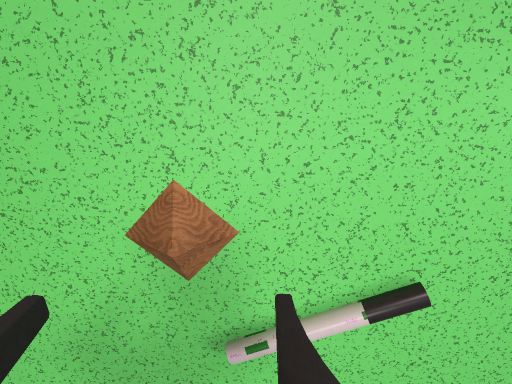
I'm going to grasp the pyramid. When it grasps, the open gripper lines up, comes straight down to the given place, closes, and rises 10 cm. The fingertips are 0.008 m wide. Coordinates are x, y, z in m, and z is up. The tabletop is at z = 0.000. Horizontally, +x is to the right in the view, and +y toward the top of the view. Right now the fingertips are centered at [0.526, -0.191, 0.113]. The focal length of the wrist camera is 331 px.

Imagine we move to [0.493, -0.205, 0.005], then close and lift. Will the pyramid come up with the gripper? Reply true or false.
false

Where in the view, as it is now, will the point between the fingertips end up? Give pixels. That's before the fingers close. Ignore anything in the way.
[159, 192]

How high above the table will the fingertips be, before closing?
0.005 m

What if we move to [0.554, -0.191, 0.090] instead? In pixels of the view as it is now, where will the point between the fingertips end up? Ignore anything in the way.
[264, 257]

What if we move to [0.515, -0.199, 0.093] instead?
[146, 280]

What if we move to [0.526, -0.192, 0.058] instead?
[197, 214]
